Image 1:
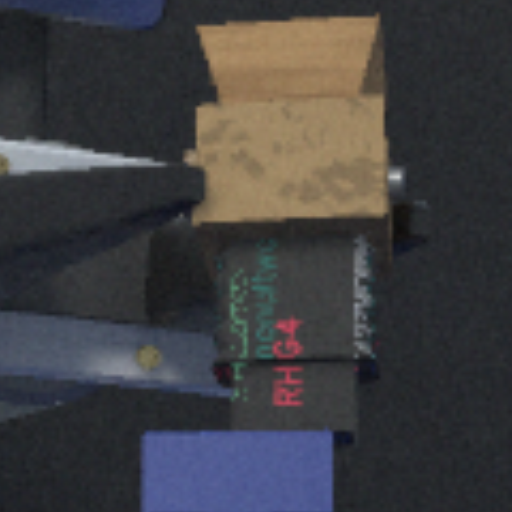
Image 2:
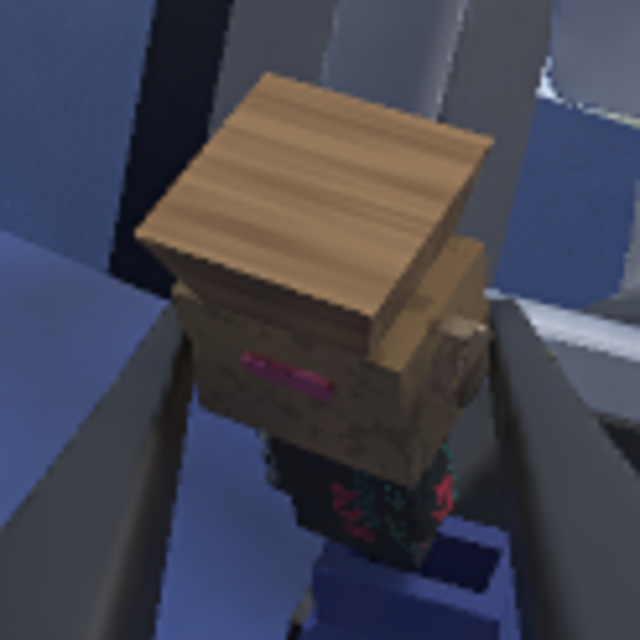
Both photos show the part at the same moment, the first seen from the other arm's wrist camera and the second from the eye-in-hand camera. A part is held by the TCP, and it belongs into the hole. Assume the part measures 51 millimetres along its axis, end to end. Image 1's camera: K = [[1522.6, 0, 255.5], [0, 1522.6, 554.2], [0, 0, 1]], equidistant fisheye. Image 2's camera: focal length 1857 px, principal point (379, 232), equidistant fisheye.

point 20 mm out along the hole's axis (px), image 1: (237, 282)
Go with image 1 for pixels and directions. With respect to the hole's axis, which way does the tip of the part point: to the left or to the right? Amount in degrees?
2 degrees left
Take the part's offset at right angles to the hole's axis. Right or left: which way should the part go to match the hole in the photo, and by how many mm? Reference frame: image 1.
Left, 6.4 mm
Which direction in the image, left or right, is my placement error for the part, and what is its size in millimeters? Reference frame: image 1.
Right, 6.4 mm
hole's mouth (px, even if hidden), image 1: (239, 445)
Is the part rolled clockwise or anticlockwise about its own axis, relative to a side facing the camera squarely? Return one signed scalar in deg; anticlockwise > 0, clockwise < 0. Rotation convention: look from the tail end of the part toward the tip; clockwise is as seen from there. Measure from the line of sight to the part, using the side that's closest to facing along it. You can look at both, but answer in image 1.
-6
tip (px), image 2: (367, 532)
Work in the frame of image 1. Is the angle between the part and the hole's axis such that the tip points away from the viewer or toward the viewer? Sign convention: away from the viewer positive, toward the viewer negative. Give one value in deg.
-6
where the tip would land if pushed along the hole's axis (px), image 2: (367, 535)
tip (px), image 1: (295, 440)
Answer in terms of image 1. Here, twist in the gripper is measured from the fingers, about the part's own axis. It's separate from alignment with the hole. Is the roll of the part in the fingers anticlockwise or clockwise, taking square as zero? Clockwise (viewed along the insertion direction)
clockwise
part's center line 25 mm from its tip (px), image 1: (296, 248)
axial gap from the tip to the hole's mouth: 0.5 mm
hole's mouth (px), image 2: (425, 552)
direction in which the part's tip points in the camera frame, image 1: [-0.01, 0.95, -0.30]
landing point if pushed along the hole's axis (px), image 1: (295, 444)
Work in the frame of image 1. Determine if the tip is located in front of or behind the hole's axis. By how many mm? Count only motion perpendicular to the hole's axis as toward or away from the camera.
0.0 mm
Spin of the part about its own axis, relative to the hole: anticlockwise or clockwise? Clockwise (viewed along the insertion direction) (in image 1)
clockwise
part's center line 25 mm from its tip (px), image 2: (345, 383)
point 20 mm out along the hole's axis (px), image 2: (425, 423)
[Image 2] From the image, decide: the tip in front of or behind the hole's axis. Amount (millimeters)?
2.4 mm behind
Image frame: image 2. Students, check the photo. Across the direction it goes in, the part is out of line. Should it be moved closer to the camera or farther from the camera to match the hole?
Closer
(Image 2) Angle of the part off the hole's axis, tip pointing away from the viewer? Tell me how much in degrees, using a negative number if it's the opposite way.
5
